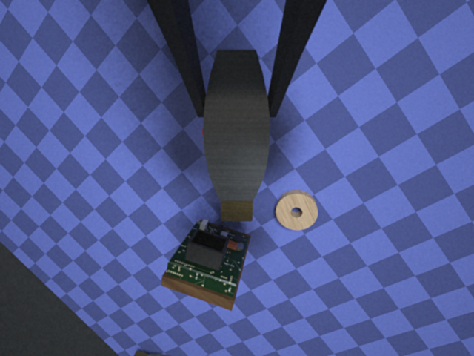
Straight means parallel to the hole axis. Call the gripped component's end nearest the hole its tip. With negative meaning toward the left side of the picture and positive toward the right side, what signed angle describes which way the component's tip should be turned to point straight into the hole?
-12°

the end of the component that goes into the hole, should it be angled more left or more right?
left

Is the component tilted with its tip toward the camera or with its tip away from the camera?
It's tilted 9° with its tip away from the camera.

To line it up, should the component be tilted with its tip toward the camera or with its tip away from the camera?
Tilt it 9° with its tip toward the camera.

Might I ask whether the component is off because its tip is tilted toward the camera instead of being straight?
No

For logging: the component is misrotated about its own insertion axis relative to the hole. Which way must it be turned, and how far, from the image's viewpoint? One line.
clockwise 11 degrees

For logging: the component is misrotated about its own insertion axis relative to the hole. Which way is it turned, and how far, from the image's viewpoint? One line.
counterclockwise 11 degrees

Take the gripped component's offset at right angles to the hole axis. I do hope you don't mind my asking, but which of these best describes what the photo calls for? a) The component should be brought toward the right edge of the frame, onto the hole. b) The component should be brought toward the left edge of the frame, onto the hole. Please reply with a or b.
b

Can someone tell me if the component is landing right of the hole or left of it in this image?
It's landing right of it.
